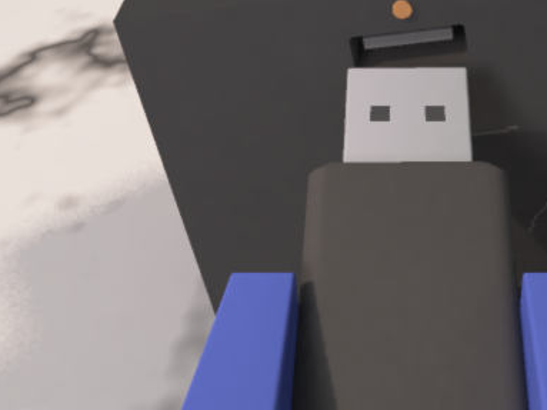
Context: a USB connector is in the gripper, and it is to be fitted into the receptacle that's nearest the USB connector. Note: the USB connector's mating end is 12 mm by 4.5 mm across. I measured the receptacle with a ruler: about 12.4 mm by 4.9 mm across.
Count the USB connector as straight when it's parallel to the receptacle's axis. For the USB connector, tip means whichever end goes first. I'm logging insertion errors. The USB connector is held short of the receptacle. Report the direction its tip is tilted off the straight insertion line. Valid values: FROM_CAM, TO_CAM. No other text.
TO_CAM
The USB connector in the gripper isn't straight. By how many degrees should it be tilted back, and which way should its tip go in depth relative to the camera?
18°, tip away from the camera
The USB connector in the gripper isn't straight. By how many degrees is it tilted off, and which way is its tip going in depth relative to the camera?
18°, tip toward the camera
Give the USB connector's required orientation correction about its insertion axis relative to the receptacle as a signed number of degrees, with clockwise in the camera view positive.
-8°
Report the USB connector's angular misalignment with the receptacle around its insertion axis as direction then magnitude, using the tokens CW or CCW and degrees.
CW 8
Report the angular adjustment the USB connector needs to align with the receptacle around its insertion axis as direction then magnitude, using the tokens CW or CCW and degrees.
CCW 8
